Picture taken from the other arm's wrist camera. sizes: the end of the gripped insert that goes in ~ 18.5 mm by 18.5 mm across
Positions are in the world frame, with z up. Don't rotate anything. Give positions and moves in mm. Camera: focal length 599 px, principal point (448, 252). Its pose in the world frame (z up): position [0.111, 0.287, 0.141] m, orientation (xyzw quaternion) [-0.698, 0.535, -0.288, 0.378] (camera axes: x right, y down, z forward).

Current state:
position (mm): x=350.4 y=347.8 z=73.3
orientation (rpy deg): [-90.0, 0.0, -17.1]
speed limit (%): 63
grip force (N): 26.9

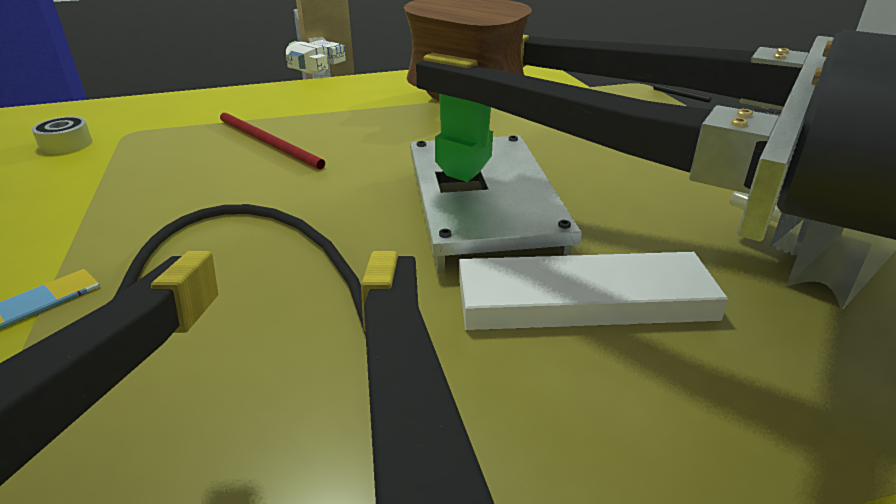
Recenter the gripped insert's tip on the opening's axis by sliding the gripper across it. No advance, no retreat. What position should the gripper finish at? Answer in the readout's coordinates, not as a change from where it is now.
x=352.0 y=349.3 z=73.3
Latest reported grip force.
26.9 N
